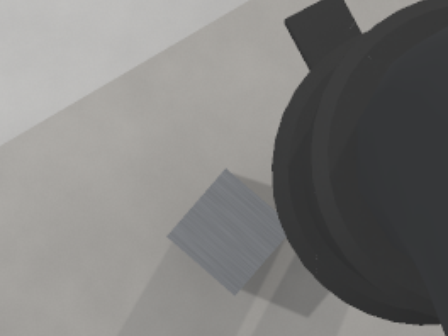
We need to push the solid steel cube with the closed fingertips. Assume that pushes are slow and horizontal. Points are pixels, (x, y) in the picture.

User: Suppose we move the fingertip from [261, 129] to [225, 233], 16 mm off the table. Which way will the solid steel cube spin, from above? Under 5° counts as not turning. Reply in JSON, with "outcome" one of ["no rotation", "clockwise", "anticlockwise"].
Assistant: {"outcome": "anticlockwise"}
